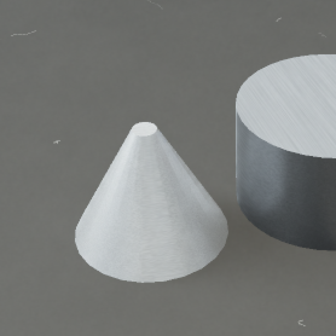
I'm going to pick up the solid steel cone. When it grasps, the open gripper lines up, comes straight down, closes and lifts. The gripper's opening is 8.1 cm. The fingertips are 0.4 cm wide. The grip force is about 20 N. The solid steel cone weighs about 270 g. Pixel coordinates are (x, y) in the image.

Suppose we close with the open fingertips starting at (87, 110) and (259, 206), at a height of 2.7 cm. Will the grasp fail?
Yes.
